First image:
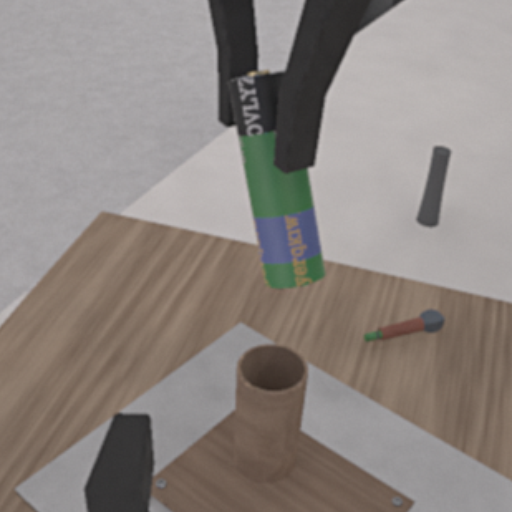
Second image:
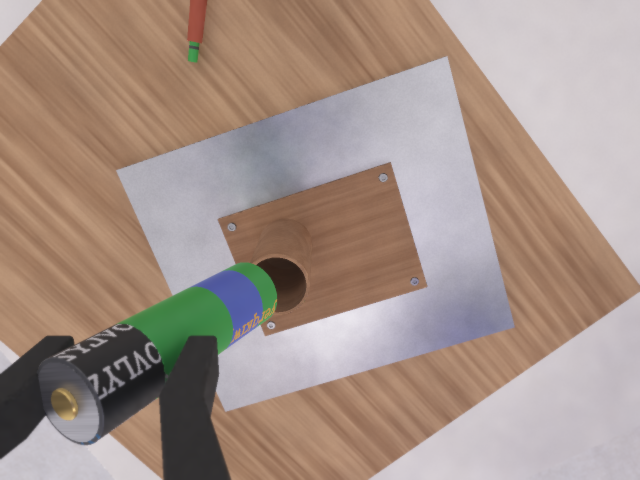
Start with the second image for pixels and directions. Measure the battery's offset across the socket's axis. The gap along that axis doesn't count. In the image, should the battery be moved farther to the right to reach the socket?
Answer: Yes
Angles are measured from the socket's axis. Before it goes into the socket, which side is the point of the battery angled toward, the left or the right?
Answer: It's angled toward the right.
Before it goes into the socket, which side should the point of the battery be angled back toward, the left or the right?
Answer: It should be angled back toward the left.
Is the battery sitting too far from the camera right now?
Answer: No
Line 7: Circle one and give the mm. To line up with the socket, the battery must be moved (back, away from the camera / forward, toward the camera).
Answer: Back, away from the camera, 9 mm
